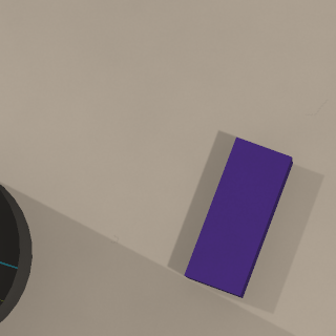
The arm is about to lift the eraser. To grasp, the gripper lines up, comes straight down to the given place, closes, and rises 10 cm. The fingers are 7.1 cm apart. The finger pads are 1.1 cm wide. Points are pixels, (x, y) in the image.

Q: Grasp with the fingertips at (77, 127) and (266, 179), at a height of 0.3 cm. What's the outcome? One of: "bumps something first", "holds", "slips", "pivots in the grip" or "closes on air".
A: bumps something first
